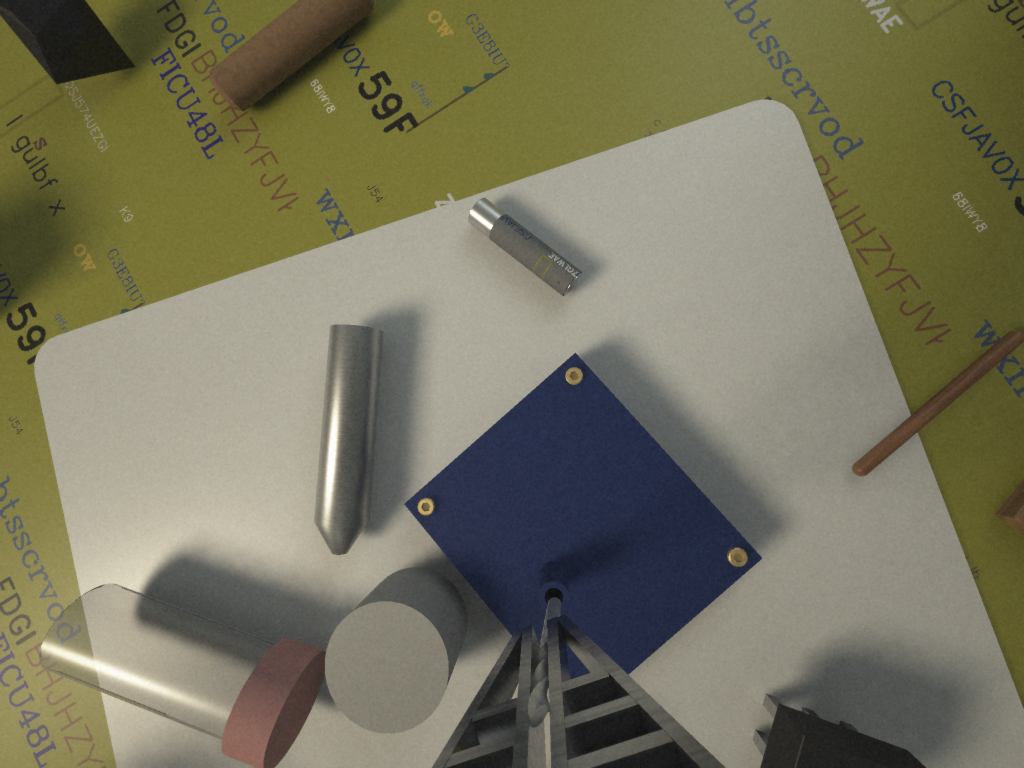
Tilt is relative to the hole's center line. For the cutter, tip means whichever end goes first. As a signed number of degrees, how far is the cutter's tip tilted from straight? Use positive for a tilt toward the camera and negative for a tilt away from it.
-7°
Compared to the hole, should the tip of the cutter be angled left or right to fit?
Left.
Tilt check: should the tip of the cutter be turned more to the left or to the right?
left
